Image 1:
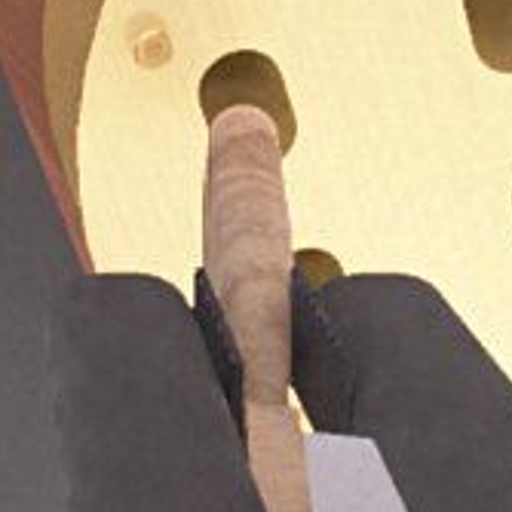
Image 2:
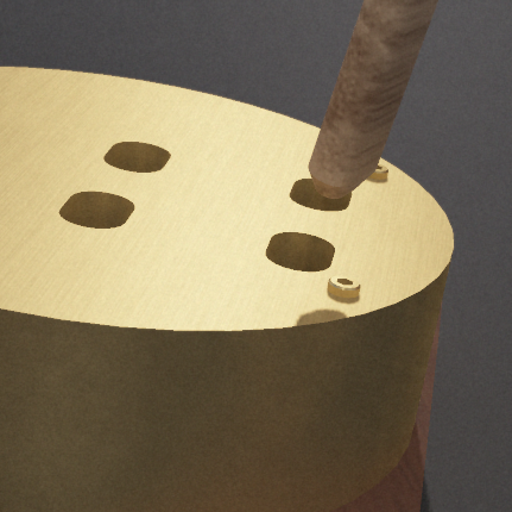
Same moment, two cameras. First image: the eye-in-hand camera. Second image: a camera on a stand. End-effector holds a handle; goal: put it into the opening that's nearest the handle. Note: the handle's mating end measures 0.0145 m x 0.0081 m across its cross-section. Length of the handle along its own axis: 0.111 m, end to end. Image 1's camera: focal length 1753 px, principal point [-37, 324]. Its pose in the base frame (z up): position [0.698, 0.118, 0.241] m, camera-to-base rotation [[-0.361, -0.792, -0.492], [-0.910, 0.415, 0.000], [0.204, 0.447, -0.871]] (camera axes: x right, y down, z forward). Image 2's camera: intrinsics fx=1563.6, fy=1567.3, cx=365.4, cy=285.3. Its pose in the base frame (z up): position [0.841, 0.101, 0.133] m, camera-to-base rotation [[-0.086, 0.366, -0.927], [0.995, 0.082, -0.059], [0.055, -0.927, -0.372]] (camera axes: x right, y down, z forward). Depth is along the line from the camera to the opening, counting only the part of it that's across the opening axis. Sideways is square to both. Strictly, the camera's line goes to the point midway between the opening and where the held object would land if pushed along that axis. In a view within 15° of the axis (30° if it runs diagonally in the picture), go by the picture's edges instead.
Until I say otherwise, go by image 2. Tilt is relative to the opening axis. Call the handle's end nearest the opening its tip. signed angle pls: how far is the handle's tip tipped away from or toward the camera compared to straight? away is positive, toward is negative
+12°
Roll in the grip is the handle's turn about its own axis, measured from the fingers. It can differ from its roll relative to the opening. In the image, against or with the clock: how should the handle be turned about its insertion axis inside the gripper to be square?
against the clock
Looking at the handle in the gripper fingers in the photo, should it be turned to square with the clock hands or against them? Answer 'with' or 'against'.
against
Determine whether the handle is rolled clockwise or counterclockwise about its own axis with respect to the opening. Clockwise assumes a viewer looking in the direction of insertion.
clockwise
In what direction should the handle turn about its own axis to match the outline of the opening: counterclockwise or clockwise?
counterclockwise
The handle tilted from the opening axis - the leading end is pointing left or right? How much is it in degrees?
8° left
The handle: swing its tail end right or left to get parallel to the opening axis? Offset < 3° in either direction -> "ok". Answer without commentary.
left
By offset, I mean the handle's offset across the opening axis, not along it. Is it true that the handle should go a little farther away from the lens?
Yes
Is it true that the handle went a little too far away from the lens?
No
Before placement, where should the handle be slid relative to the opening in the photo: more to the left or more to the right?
It should be slid more to the left.
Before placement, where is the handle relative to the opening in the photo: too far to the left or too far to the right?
It's too far to the right.
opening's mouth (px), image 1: [247, 111]
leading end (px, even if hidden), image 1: [238, 154]
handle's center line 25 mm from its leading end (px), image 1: [243, 219]
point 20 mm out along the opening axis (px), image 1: [285, 178]
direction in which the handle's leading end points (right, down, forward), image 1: [0.12, -0.37, 0.92]
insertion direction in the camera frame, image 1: [-0.08, -0.50, 0.86]
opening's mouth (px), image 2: [300, 251]
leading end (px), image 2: [335, 186]
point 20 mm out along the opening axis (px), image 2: [321, 139]
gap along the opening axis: 13.0 mm
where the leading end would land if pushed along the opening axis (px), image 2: [322, 259]
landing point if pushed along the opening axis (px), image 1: [216, 112]
